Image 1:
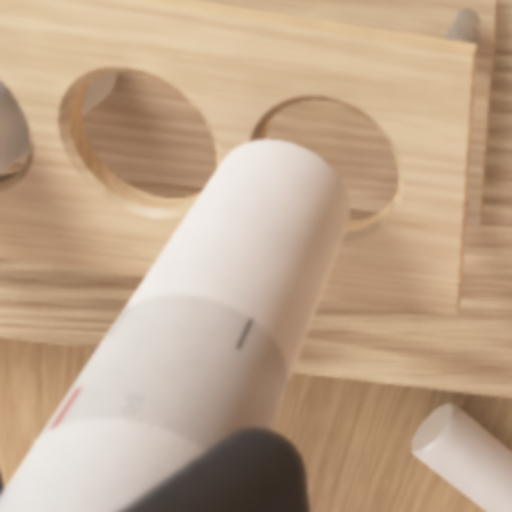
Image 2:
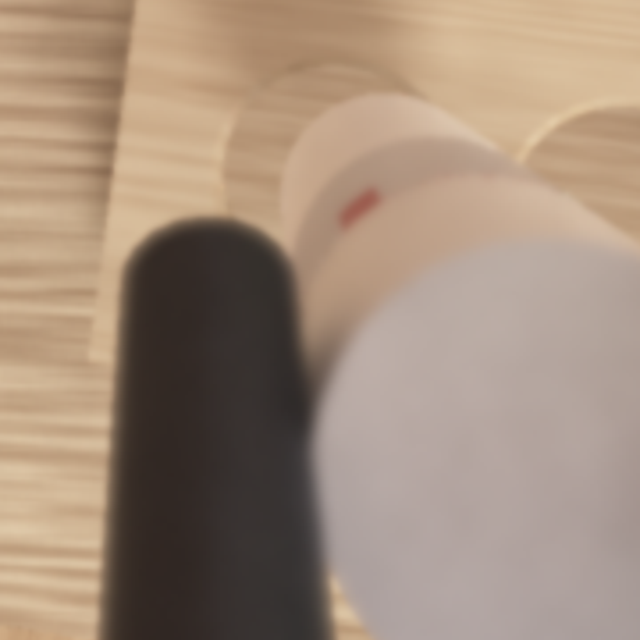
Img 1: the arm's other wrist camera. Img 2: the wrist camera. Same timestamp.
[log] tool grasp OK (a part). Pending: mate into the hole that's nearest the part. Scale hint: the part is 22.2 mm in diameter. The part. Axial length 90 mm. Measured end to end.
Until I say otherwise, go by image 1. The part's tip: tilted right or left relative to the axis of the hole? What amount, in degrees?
2° left
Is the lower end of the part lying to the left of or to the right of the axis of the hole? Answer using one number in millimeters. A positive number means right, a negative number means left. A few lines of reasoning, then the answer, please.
Tip at (285, 198), hole at (326, 172)
Gap along the axis ≈ 10.8 mm
Pushed straight in, it lands at (302, 173)
Its miss has a component of 24.7 px left
Scale that way ≈ 5.5 px/mm
Offset = 24.7 / 5.5 = 4.5 mm
Final answer: -4.5
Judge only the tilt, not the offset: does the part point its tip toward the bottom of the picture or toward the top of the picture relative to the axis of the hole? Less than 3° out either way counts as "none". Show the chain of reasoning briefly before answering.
Tip at (285, 198)
50 mm back along its center line: (188, 387)
If it were straight, that would be at (168, 366)
The difference has a component of 23.0 px toward the bottom of the picture
At about 6.77 px/mm, that's 23.0 / 6.77 = 3.4 mm
Its tail end leans asin(3.4 / 50) = 4° that way, so its tip points toward the top of the picture
Final answer: Up
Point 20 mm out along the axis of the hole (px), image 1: (296, 221)
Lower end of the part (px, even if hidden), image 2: (385, 198)
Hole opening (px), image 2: (334, 179)
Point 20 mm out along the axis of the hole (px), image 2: (351, 219)
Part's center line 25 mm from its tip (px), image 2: (409, 238)
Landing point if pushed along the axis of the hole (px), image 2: (374, 177)
